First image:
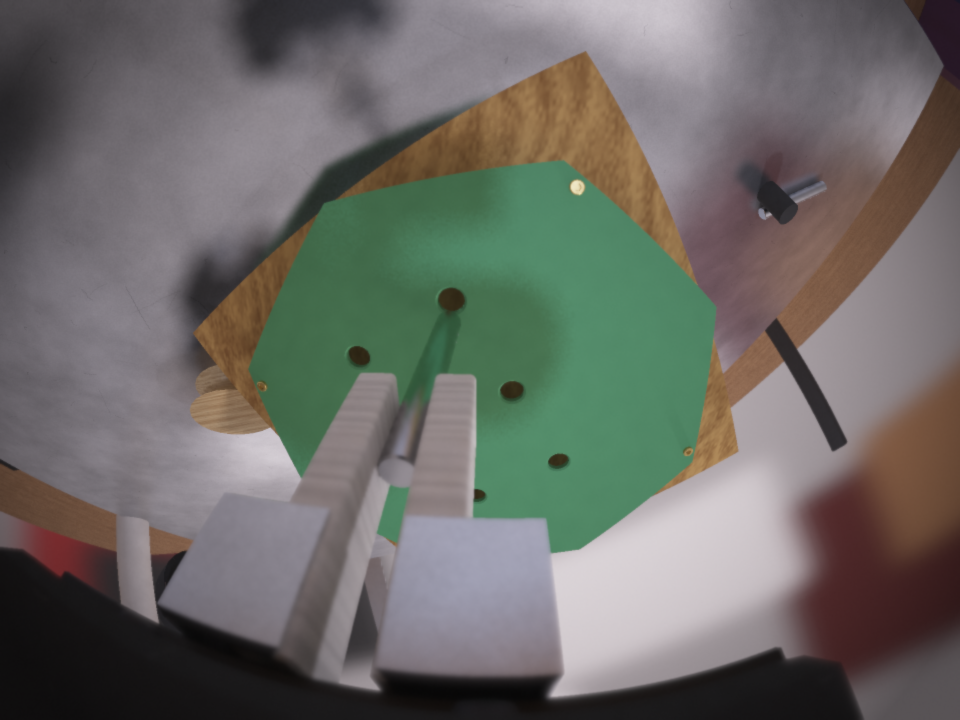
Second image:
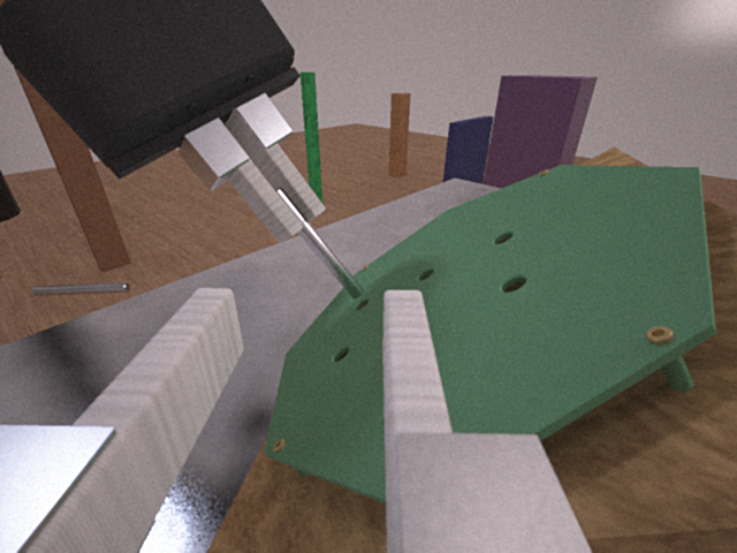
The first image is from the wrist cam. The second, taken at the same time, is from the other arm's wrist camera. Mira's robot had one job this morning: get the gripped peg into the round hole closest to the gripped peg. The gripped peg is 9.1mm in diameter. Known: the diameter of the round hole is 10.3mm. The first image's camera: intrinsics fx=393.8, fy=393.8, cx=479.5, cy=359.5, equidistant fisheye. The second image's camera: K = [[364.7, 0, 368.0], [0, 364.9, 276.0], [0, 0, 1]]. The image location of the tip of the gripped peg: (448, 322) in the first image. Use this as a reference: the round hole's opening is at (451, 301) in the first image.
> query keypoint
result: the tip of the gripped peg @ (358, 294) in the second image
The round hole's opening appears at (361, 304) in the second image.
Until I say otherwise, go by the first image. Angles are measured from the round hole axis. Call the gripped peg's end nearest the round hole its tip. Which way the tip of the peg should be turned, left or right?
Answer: It should be turned to the left.
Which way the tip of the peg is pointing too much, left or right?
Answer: It points too much to the right.
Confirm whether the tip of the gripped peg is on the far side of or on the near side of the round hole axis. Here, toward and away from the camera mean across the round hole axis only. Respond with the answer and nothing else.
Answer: far side
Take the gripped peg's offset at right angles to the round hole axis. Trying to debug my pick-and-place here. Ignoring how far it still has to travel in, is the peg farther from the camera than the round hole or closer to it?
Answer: Farther
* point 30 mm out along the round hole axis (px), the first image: (442, 332)
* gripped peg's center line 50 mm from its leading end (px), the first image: (423, 396)
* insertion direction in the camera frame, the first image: [0.02, -0.46, 0.89]
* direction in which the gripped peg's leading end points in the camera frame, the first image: [0.06, -0.46, 0.89]
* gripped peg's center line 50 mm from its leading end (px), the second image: (307, 231)
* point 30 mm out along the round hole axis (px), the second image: (334, 268)
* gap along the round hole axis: 8 mm
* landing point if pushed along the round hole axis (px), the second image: (366, 304)
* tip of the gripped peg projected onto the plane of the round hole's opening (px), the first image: (451, 314)
